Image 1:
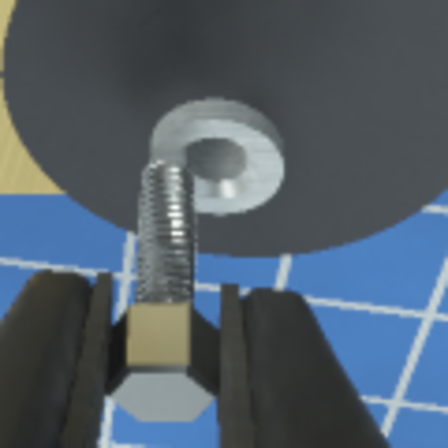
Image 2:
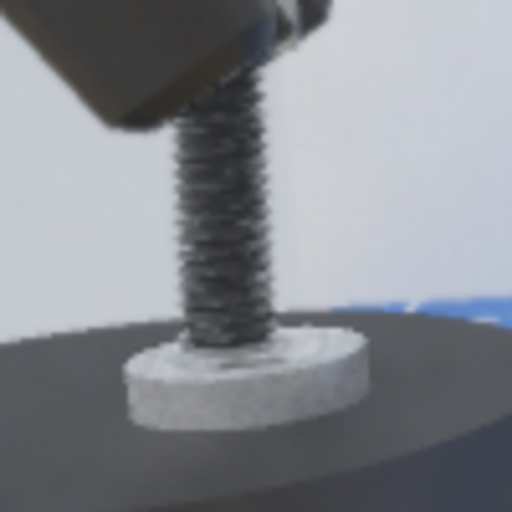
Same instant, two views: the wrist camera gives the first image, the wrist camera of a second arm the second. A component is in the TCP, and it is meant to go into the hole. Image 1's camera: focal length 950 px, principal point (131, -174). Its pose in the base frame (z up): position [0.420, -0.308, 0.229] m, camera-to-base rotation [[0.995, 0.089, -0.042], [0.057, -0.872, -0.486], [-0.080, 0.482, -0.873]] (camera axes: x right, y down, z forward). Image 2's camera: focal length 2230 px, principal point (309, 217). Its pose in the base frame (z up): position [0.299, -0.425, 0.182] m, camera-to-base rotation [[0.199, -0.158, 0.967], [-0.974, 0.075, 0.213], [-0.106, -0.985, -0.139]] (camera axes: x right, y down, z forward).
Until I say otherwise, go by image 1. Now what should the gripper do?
Tilt the component's tail end 3.9° towards the camera, pivoting on its leading end. Move the component 5.2 mm right. Then guide it straight in.
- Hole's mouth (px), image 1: (216, 168)
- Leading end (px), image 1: (168, 176)
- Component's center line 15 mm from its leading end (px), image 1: (164, 309)
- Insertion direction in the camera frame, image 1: [0.08, -0.48, 0.87]
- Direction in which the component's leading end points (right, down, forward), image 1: [0.06, -0.54, 0.84]
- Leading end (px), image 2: (228, 347)
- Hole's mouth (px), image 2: (245, 352)
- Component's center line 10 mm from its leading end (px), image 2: (221, 177)
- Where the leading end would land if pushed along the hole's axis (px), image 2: (231, 371)
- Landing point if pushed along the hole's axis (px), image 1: (168, 166)
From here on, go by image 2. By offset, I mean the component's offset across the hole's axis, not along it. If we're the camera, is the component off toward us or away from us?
toward us
